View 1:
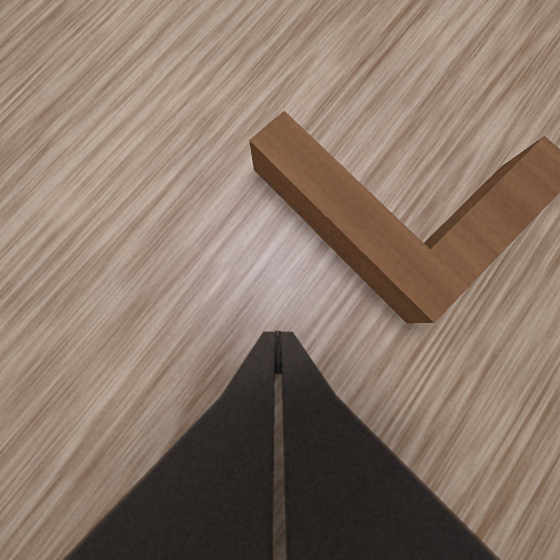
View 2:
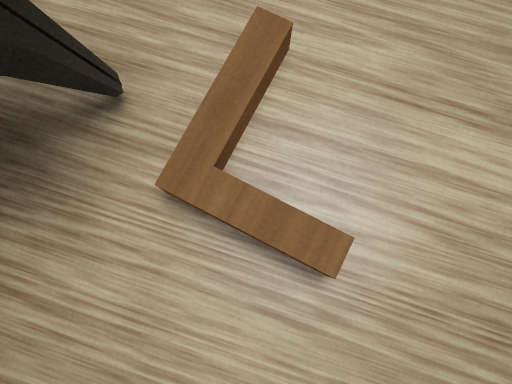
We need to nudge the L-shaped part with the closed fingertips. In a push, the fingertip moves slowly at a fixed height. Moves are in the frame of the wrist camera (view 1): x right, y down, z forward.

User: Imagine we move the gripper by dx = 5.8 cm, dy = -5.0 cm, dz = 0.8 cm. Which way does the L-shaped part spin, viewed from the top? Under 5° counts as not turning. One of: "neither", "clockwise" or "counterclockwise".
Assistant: neither

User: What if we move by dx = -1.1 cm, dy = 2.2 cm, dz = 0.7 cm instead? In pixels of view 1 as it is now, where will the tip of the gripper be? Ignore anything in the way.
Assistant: (256, 377)

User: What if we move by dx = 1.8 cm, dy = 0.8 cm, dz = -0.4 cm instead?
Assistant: (318, 355)

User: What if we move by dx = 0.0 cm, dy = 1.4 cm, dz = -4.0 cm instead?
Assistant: (277, 405)

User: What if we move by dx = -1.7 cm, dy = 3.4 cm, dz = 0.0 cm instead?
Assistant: (241, 409)

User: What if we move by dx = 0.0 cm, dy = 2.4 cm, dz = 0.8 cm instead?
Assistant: (278, 381)

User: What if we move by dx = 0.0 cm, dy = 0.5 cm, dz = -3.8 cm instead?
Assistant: (277, 373)
